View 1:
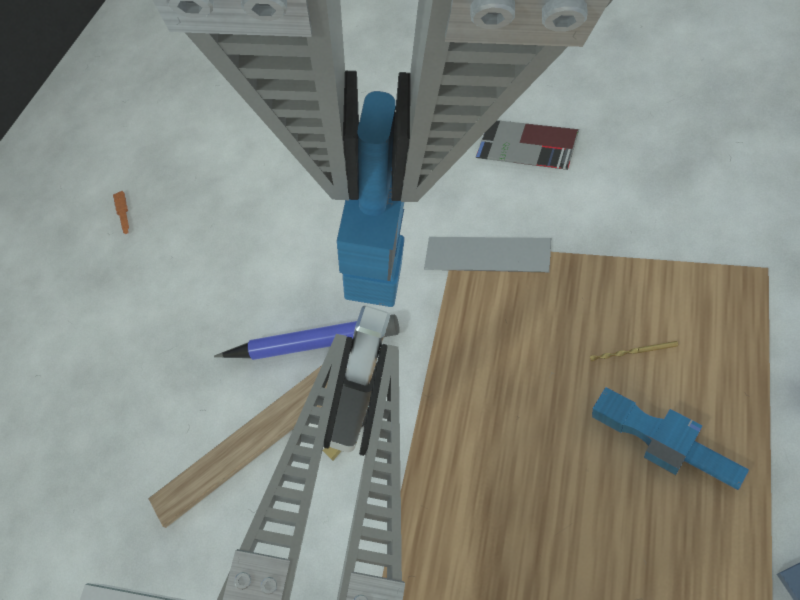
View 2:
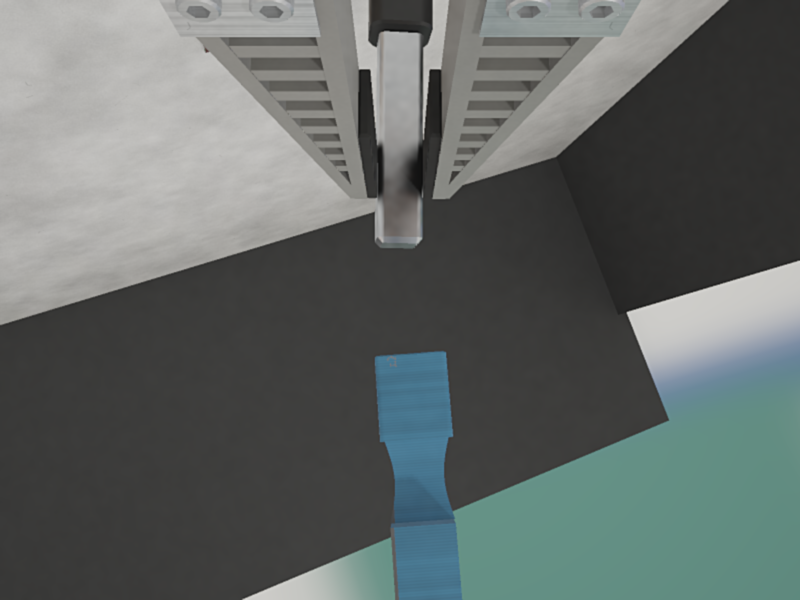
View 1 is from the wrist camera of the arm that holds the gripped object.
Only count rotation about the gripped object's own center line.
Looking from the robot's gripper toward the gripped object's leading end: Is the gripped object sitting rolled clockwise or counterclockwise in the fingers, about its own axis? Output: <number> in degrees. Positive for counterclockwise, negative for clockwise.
-9
